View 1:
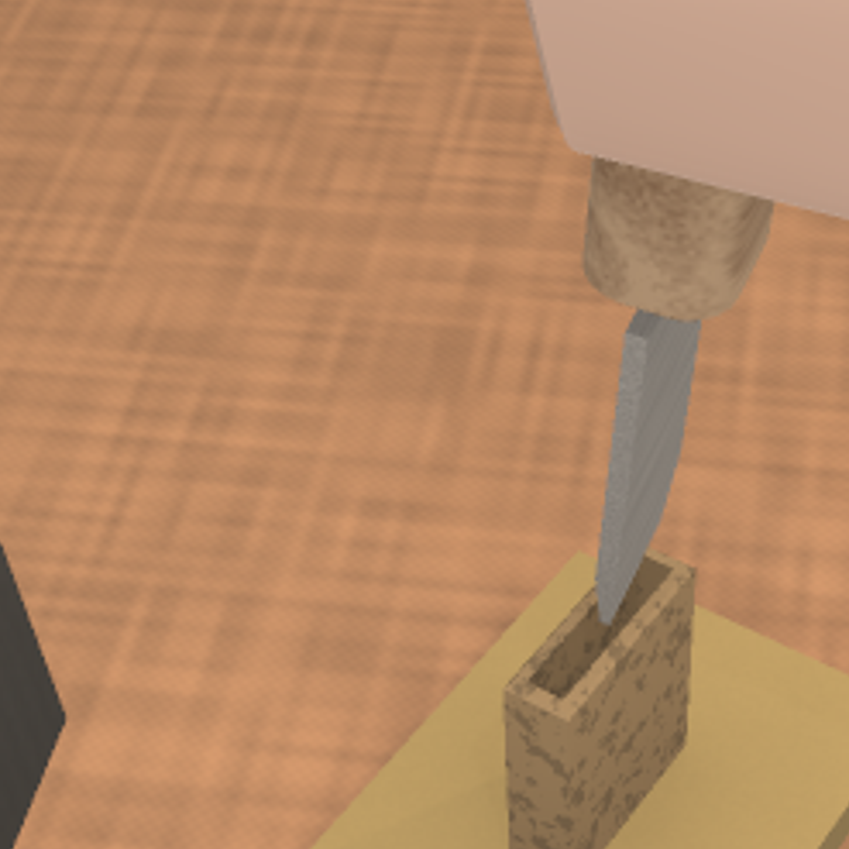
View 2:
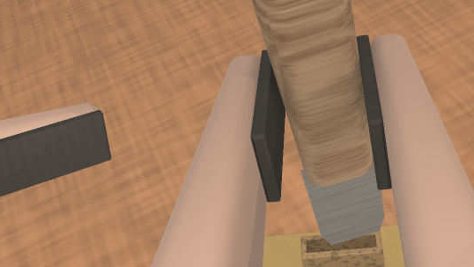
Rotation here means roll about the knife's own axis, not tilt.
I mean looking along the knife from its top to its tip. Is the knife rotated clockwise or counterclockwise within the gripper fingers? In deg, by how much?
Counterclockwise, 12 degrees
